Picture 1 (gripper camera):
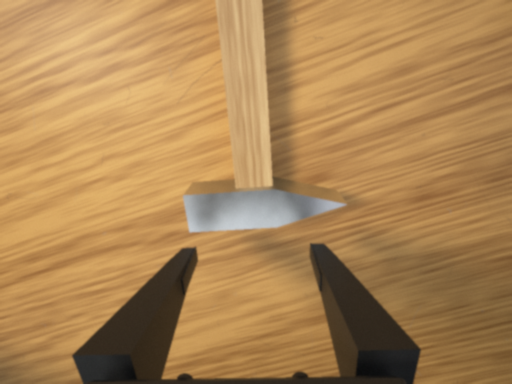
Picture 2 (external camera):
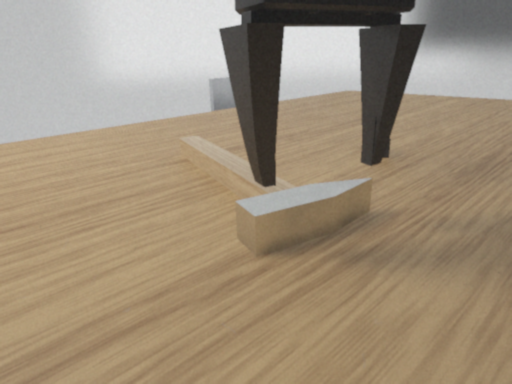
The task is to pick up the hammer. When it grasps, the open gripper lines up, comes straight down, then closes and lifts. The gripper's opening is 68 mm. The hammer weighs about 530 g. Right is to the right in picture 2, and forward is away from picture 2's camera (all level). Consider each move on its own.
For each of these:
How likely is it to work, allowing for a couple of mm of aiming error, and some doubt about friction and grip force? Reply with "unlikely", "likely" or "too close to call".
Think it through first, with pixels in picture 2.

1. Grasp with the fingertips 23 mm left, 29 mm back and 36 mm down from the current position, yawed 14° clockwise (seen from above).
Open fingertips: [227, 260] and [344, 243]
Their height above the table: 11 mm
Way in: clear.
Between the pads: nothing. They close 12 mm to the side of it.
Answer: unlikely

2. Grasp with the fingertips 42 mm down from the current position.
Open fingertips: [272, 249] and [360, 224]
Their height above the table: 4 mm
Way in: a finger hits the hammer at [267, 212].
Answer: unlikely
